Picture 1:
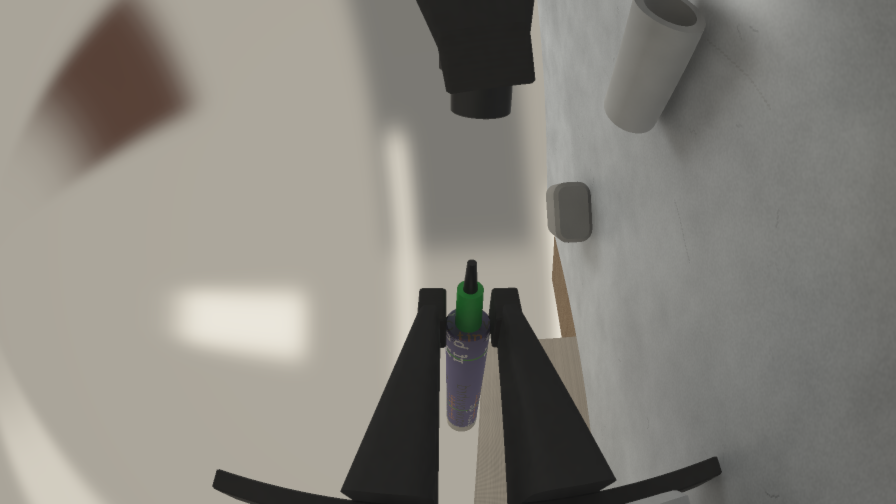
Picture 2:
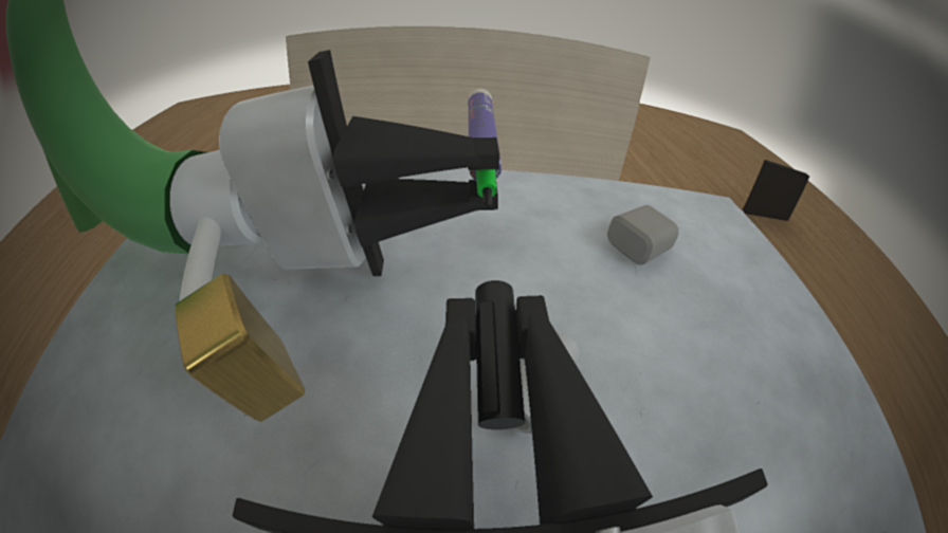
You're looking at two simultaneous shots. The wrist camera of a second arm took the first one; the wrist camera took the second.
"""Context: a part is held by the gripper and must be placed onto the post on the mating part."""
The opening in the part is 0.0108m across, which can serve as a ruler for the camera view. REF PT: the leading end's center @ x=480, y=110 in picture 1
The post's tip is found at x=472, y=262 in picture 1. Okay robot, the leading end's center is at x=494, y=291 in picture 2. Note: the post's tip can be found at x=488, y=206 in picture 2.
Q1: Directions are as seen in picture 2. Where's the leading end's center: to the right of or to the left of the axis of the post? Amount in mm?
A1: 0.0 mm
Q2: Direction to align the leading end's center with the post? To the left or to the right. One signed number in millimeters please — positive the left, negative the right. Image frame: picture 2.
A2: 0.0
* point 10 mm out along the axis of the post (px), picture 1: x=473, y=235
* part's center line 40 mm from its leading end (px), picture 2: x=500, y=401
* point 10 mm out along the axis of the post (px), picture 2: x=489, y=222
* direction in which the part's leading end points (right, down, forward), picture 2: [-0.02, -0.75, 0.66]
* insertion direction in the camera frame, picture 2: [-0.02, -0.75, 0.66]
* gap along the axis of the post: 44.8 mm
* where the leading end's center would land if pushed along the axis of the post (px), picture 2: x=488, y=207
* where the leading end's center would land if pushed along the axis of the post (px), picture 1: x=473, y=262
